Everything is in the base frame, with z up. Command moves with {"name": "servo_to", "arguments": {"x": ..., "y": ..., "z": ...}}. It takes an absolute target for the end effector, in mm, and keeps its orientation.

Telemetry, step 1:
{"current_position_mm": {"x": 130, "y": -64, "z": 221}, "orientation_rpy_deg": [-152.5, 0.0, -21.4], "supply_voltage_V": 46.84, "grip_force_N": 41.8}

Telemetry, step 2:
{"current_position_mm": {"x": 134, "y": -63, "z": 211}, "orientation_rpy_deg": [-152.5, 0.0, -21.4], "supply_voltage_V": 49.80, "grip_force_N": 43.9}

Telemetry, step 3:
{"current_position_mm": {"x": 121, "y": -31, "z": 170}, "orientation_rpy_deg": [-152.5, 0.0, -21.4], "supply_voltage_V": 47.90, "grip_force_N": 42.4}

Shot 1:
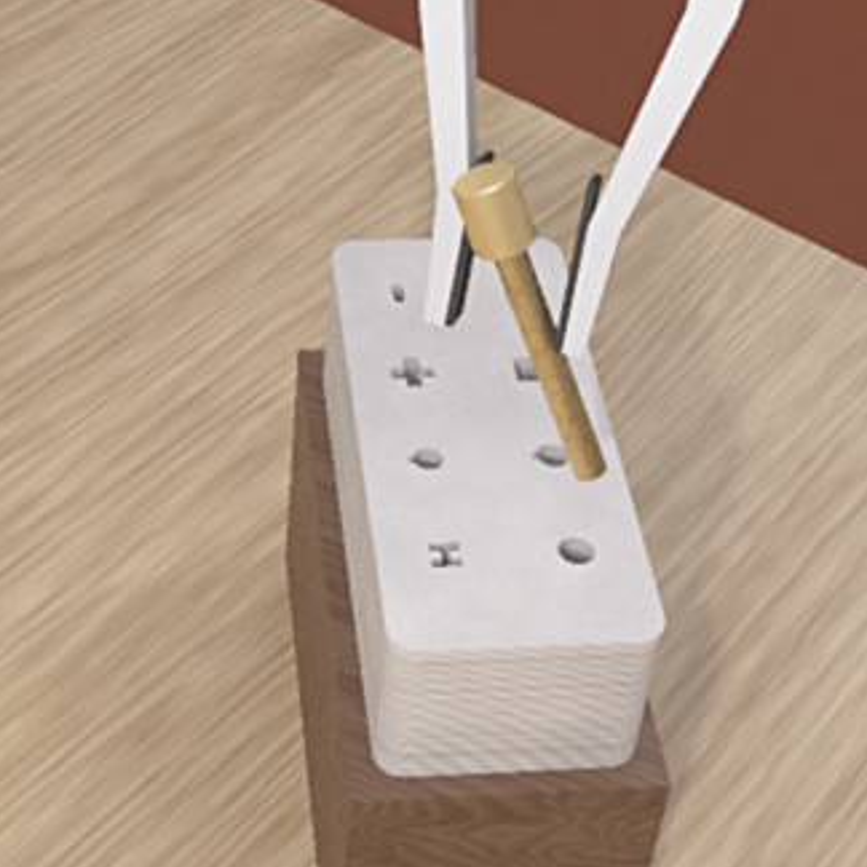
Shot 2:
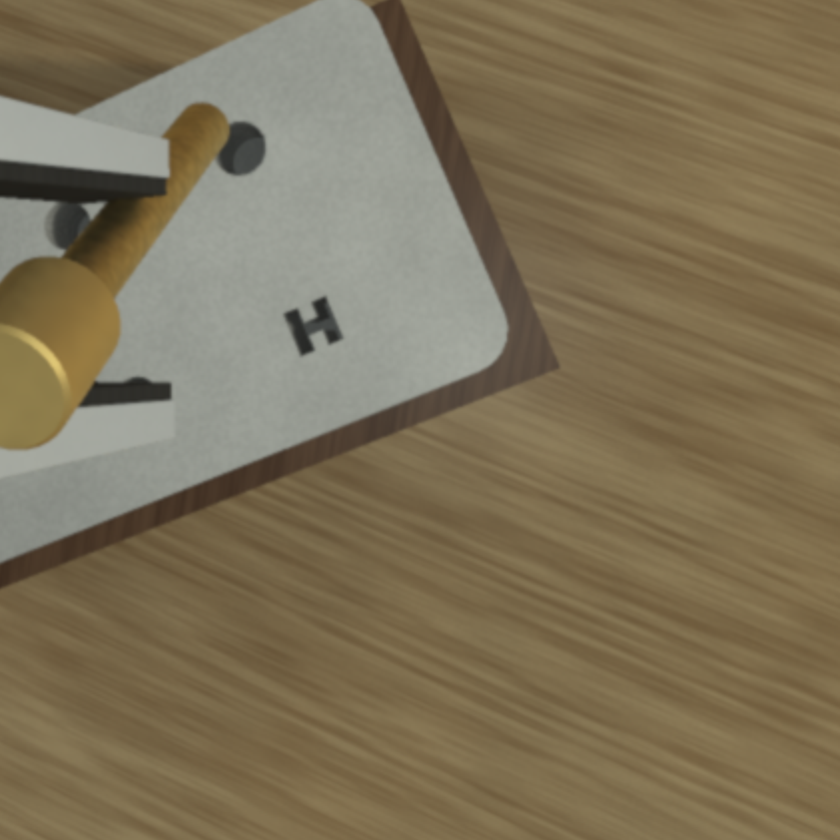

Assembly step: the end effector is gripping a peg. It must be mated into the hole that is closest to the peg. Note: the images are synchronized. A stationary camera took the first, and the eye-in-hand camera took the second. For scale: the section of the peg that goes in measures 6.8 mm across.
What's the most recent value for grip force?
42.4 N

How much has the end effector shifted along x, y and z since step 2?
{"x": -13, "y": 32, "z": -41}

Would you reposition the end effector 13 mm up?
{"name": "servo_to", "arguments": {"x": 121, "y": -31, "z": 183}}
